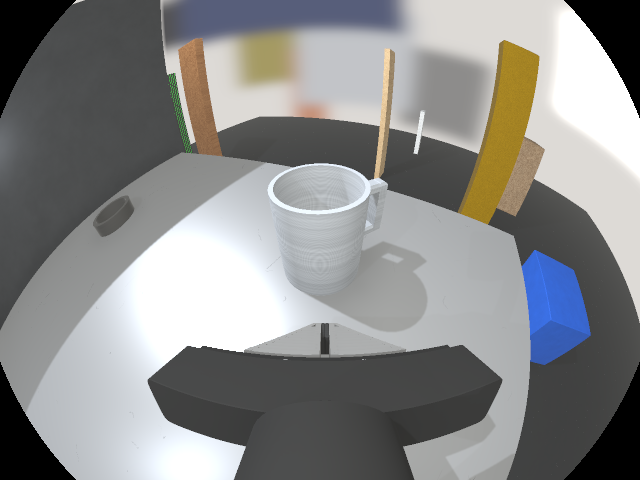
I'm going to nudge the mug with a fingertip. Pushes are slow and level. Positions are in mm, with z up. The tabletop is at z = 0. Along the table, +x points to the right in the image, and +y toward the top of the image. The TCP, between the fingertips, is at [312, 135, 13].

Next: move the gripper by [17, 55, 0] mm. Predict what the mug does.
It slides, and turns counterclockwise by about 10° (seen from above).

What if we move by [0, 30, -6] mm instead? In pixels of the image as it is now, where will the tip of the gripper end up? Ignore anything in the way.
[324, 298]
